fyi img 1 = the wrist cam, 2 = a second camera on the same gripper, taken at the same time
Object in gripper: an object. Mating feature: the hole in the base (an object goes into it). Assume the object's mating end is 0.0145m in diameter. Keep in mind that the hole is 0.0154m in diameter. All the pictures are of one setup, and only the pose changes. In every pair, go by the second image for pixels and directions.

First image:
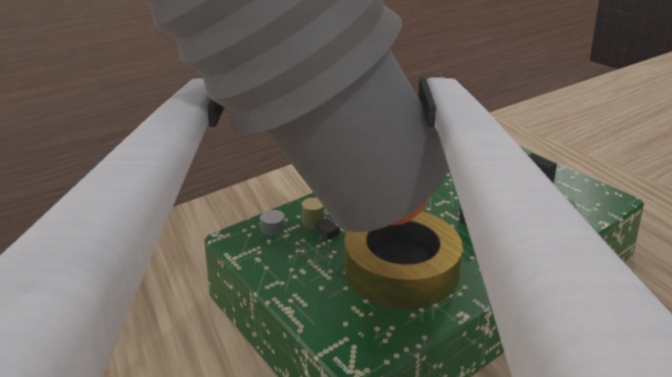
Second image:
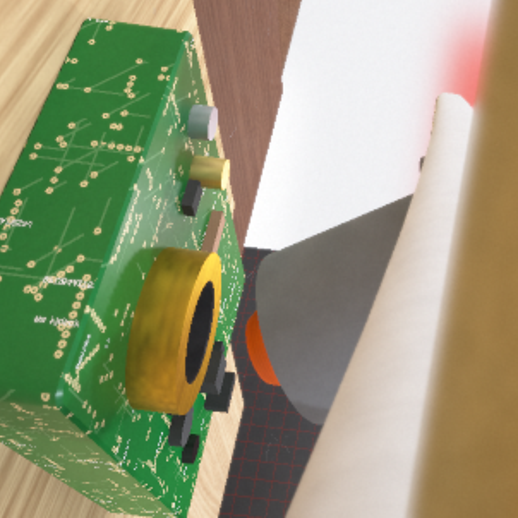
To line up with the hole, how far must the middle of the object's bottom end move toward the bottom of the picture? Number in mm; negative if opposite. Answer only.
-1.5
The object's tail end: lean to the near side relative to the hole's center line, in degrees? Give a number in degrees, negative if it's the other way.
+19
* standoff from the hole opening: 10.5 mm

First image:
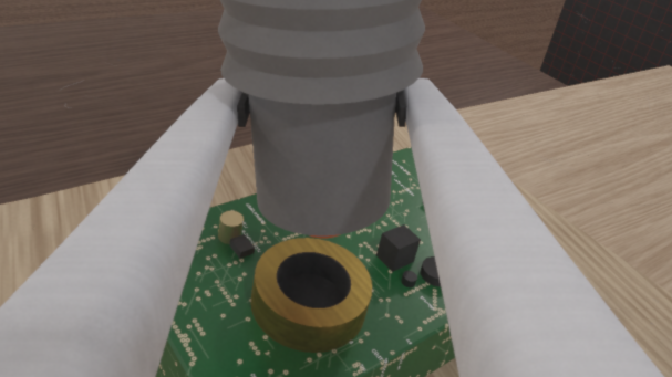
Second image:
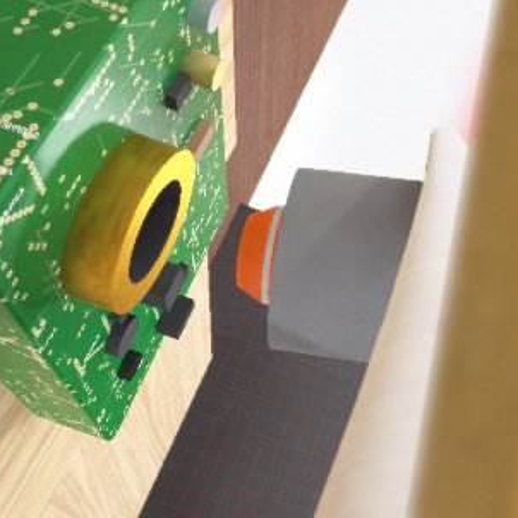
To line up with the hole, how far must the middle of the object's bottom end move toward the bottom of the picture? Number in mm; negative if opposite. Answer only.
+1.6
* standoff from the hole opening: 12.7 mm
